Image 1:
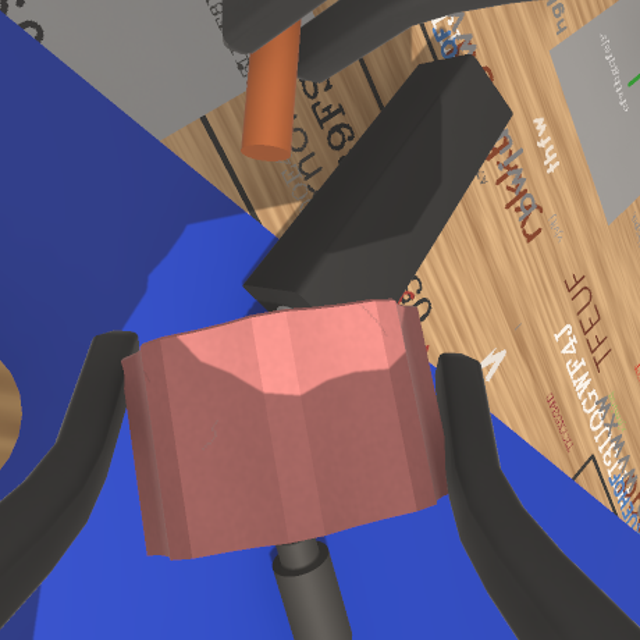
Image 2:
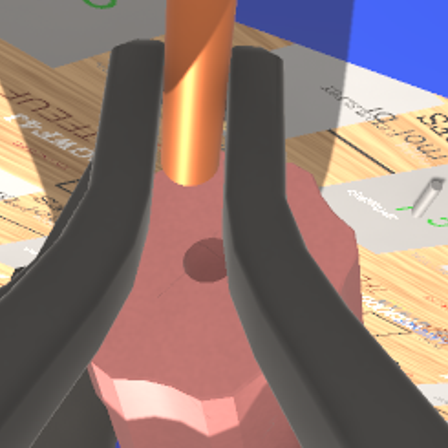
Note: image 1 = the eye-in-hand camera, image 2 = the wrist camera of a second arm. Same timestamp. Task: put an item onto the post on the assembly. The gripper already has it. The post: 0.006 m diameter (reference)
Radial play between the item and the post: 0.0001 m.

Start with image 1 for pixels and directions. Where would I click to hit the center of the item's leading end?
(272, 333)

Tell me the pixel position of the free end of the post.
(265, 153)

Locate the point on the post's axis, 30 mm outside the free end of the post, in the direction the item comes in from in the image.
(244, 404)

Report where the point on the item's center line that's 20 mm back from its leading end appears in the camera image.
(301, 505)

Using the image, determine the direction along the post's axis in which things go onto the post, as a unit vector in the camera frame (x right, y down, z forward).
[0.06, -0.98, 0.19]

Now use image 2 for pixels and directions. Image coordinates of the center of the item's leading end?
(209, 259)

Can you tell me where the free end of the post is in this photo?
(190, 160)

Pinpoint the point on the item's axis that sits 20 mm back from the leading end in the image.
(228, 355)

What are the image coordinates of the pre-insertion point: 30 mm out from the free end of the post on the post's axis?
(181, 290)

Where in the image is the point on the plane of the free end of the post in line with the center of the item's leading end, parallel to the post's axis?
(220, 162)

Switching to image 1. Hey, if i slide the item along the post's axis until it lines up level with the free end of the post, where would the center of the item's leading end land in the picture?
(285, 159)

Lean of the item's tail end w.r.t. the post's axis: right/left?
right

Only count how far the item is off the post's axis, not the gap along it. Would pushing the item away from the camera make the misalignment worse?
Yes

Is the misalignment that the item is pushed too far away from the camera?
Yes
